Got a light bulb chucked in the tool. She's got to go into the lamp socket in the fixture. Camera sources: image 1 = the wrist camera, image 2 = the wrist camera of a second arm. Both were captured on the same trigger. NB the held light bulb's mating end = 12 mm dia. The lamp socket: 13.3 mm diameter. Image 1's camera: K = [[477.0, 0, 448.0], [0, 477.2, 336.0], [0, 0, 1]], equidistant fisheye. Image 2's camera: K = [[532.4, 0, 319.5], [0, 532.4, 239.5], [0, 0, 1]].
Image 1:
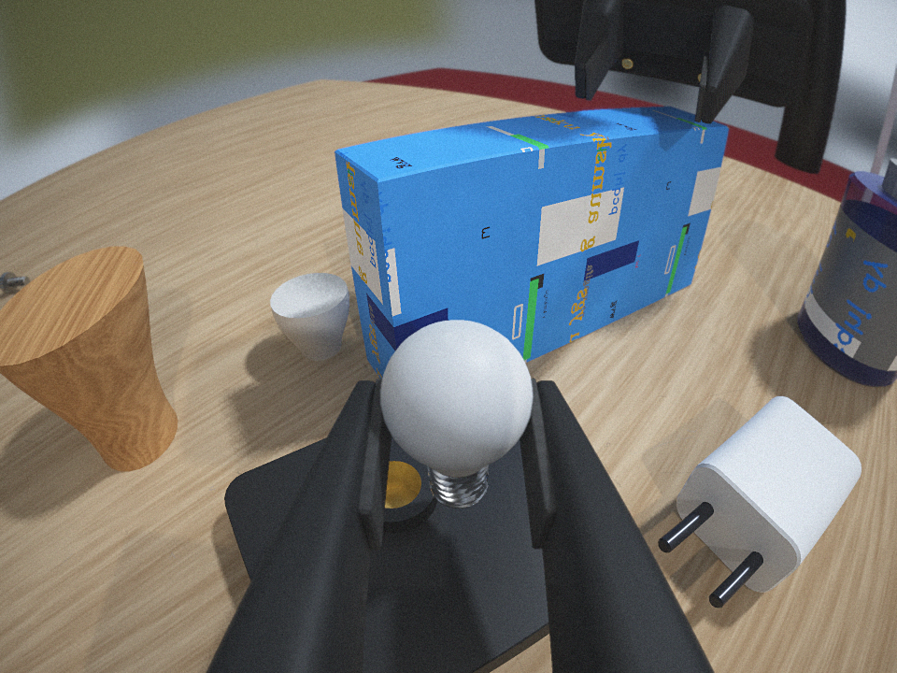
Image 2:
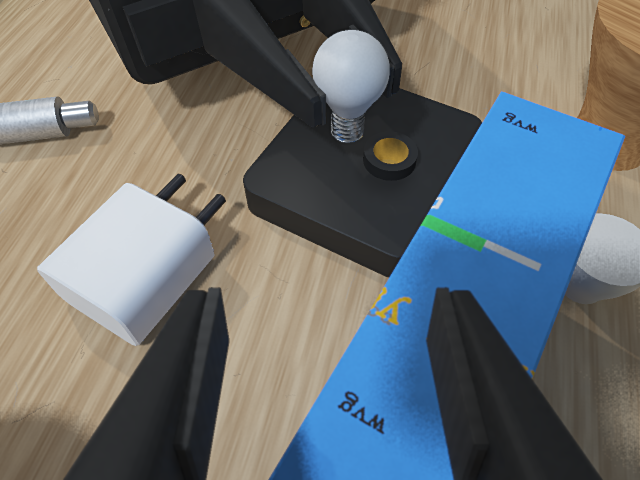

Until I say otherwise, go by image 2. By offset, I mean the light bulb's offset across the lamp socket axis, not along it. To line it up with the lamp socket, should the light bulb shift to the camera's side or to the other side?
the other side

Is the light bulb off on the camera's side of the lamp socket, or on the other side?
the camera's side

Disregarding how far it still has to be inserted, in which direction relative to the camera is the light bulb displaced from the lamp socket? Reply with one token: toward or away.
toward

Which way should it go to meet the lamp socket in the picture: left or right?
Right
